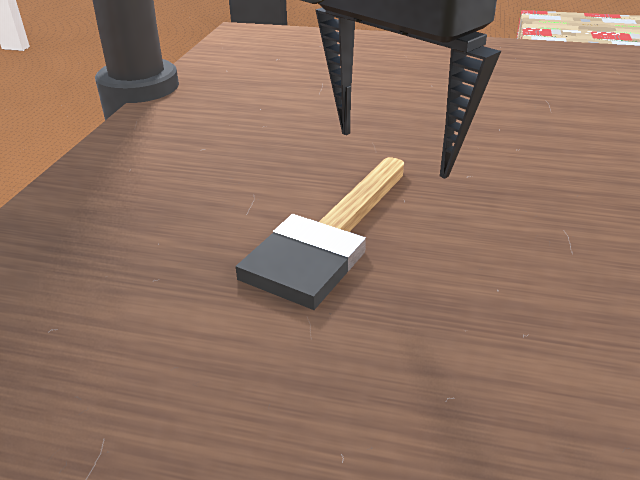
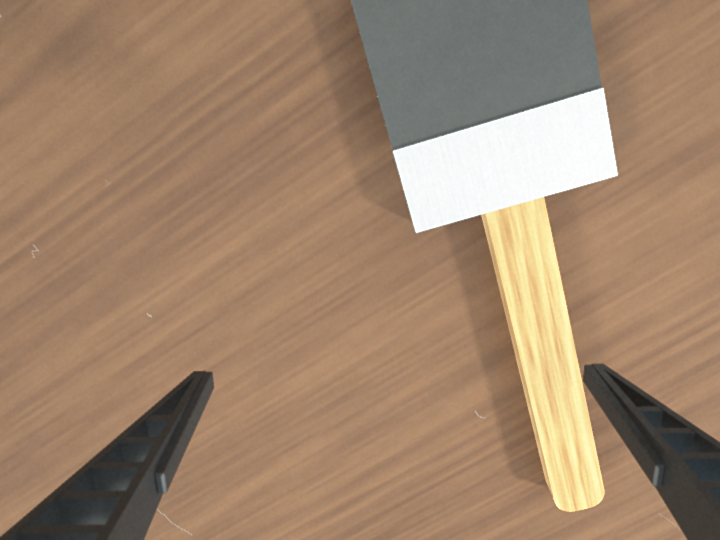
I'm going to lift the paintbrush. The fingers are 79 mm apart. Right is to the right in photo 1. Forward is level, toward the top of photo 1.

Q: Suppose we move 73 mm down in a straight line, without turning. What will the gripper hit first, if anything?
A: The paintbrush
